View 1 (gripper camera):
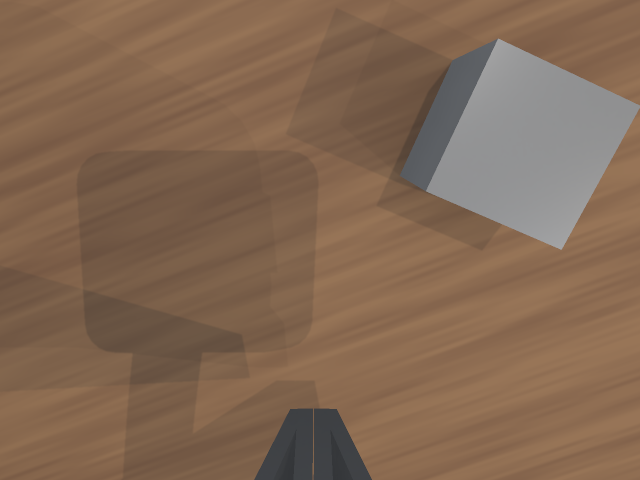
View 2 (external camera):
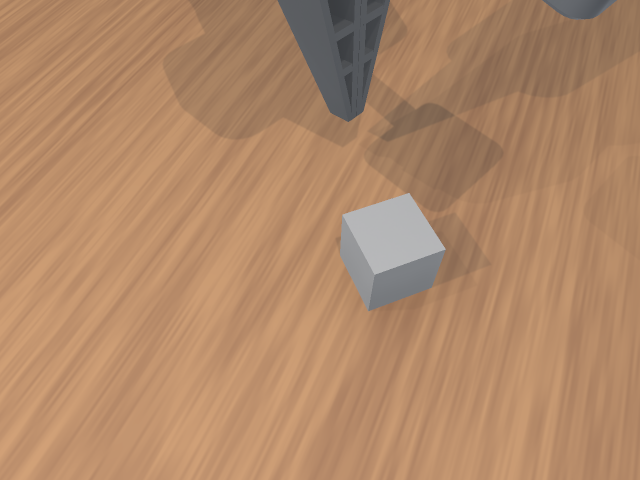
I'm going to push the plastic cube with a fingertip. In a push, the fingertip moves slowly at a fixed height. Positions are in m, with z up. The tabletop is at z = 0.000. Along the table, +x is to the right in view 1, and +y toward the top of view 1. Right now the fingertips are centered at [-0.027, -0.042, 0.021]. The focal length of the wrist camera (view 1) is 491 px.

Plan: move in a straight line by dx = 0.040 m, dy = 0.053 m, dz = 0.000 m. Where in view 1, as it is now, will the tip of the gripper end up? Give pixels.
[550, 150]

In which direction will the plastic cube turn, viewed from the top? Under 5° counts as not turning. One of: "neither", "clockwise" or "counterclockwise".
counterclockwise

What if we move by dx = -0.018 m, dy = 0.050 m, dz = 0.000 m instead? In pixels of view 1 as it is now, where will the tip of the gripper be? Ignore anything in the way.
[207, 168]
